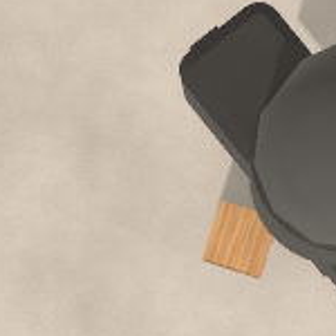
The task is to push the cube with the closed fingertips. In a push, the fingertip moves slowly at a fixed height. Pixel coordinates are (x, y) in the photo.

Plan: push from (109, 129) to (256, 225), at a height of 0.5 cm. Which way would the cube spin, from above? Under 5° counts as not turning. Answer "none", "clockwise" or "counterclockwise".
clockwise
